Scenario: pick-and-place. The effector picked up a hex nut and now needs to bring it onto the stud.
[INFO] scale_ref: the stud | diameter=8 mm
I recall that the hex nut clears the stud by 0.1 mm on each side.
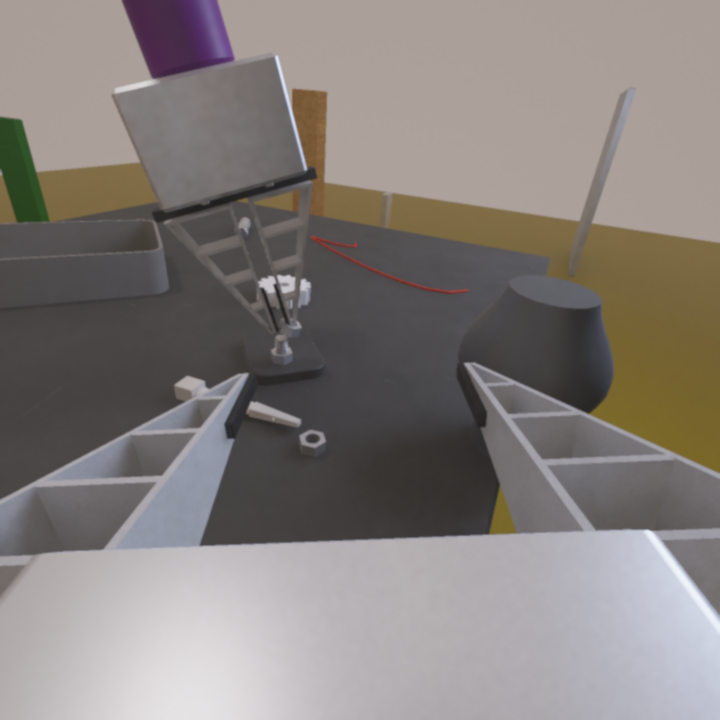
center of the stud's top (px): (281, 337)
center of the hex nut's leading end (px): (287, 331)
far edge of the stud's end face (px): (281, 334)
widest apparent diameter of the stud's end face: 12 px
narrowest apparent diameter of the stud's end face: 5 px
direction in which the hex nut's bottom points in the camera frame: [-0.40, 0.80, 0.44]
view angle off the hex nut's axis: 63°
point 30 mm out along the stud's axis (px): (280, 294)
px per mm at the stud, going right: 1.5
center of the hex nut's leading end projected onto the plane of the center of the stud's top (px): (287, 335)

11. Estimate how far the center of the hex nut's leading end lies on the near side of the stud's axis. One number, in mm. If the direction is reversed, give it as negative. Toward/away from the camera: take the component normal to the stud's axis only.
-2.0

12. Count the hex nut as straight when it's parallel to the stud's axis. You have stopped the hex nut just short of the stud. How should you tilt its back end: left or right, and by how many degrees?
Left, 19°

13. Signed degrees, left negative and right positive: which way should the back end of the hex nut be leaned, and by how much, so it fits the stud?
-19°
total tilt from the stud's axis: 19°
